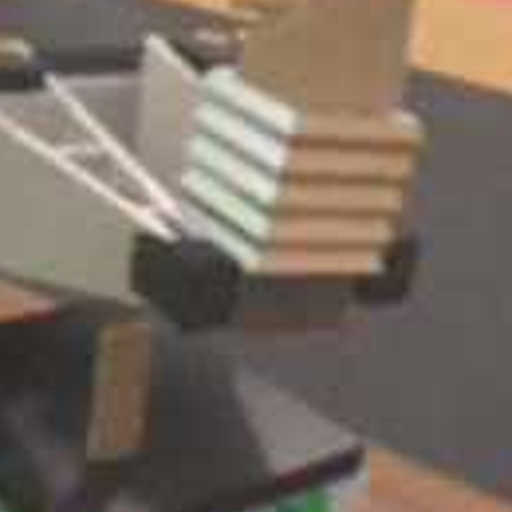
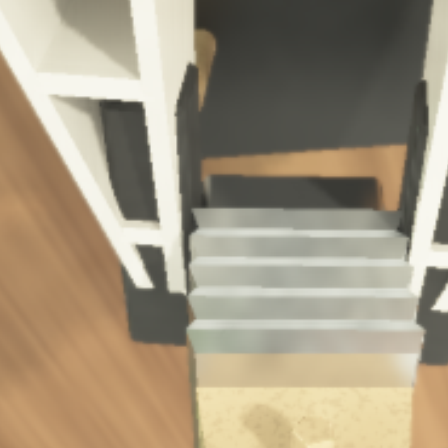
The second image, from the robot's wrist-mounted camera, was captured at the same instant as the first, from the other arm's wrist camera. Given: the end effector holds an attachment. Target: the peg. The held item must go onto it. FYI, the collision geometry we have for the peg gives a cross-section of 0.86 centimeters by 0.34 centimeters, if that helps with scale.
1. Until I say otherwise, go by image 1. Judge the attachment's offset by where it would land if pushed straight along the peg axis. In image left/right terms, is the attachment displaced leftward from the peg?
No

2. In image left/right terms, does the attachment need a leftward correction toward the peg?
Yes

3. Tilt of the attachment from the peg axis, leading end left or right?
left

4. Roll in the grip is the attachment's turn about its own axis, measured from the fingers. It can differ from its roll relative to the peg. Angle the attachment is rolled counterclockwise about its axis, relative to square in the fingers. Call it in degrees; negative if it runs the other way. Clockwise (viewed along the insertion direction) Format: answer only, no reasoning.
-0.1

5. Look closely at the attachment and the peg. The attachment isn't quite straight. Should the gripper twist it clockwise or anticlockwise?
anticlockwise

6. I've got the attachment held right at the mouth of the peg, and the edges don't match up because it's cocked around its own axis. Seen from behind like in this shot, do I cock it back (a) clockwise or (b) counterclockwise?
b

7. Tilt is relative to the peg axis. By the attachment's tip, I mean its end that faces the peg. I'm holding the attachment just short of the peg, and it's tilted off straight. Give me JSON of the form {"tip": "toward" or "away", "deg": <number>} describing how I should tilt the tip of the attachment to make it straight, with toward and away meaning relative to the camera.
{"tip": "away", "deg": 2.5}

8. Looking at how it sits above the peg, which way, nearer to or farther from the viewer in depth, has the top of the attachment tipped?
Away from the viewer
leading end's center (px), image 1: [257, 311]
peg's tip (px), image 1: [127, 327]
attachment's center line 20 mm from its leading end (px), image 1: [293, 176]
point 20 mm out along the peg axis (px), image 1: [142, 193]
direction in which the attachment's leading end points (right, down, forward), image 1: [-0.20, 0.85, 0.49]
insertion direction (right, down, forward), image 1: [-0.10, 0.84, 0.53]
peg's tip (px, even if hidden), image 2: [158, 131]
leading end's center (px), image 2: [290, 230]
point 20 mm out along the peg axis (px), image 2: [128, 237]
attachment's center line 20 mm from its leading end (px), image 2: [297, 347]
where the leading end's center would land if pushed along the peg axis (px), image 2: [293, 209]
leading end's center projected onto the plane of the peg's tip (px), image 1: [252, 339]

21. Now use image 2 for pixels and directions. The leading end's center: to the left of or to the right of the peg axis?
right

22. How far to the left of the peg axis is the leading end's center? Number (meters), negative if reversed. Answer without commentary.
-0.0173
